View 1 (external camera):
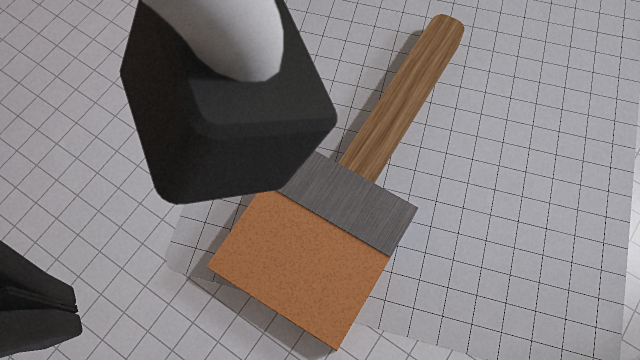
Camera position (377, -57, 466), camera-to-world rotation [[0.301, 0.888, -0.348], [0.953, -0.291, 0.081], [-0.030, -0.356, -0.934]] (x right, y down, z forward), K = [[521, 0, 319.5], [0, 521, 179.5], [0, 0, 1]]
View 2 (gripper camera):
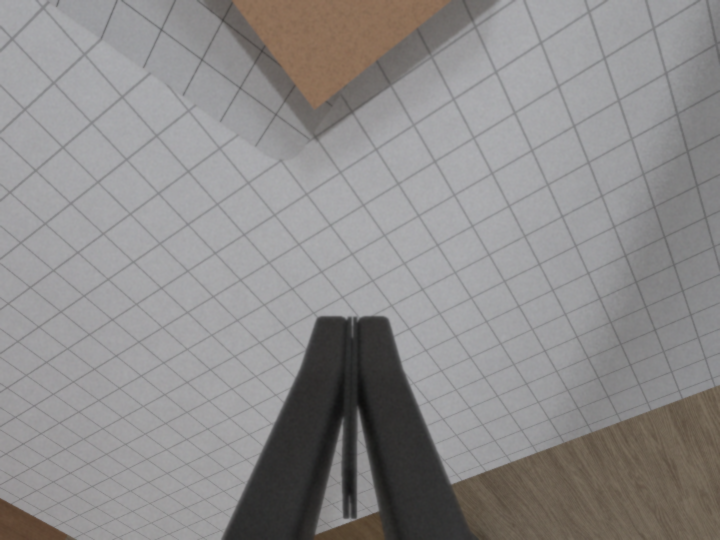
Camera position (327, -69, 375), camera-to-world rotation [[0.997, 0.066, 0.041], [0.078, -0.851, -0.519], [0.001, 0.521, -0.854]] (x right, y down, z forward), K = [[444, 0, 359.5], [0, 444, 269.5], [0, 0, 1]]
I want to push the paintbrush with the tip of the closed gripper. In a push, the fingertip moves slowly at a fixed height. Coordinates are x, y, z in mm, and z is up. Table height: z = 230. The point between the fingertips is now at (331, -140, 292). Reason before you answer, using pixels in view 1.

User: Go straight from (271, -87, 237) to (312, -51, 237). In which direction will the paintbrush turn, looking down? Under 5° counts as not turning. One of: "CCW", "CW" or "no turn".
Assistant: Center of mass: (346, 189)
Path: (207, 171) to (305, 229)
Looking along the push, its line passes 27 mm right of the center of mass.
Pushing on the right turns it counterclockwise.
Answer: CCW
